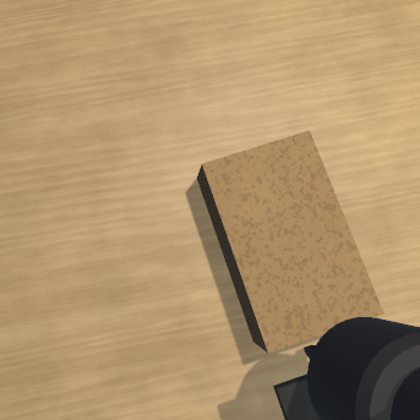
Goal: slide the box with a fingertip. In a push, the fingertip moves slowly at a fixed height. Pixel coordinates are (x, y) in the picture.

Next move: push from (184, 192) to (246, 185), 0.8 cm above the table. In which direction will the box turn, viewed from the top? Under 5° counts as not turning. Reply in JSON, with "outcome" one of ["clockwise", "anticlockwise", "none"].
{"outcome": "clockwise"}
